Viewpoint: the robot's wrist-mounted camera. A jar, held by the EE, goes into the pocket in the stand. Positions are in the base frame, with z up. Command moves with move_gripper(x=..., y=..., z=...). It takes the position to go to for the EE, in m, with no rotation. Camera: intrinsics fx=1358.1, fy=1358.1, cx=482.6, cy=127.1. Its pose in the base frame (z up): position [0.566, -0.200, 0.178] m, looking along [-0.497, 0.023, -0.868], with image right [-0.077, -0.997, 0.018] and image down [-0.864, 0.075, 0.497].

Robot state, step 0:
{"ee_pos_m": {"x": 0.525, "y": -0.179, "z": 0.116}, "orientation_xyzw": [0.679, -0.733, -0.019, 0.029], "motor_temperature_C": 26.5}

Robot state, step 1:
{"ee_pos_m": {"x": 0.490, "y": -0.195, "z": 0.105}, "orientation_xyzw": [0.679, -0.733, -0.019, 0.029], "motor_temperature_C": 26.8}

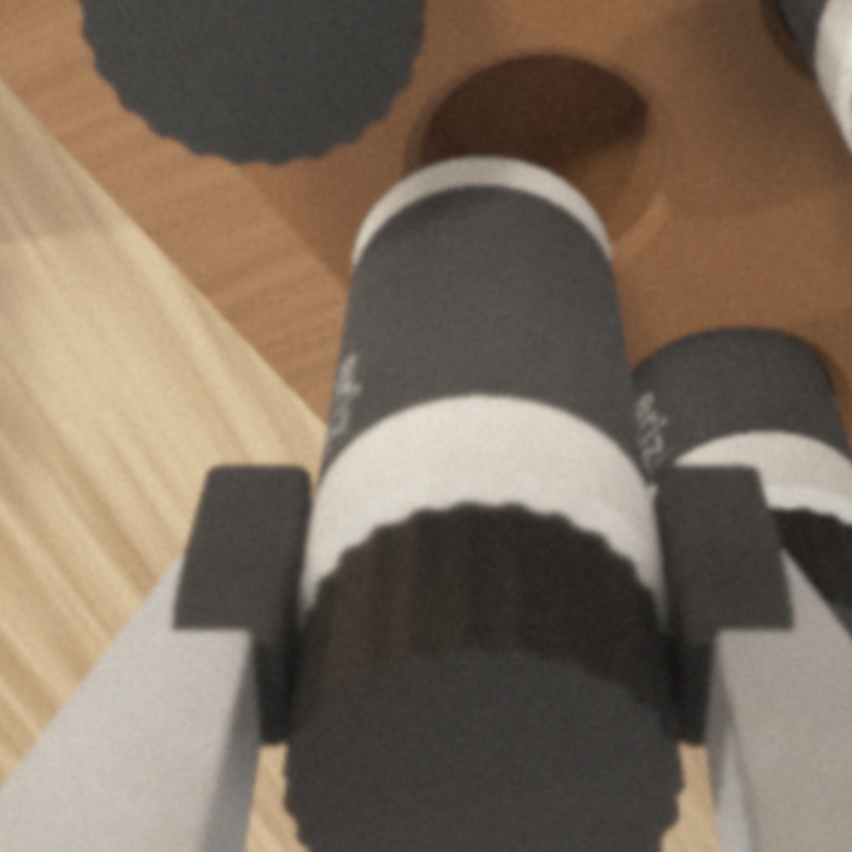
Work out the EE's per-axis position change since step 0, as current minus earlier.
{"x": -0.035, "y": -0.016, "z": -0.011}
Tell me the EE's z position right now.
0.105 m
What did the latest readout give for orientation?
[0.679, -0.733, -0.019, 0.029]
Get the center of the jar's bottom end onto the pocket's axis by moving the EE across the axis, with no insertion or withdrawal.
move_gripper(x=0.492, y=-0.202, z=0.105)
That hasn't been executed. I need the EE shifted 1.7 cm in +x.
move_gripper(x=0.507, y=-0.195, z=0.105)
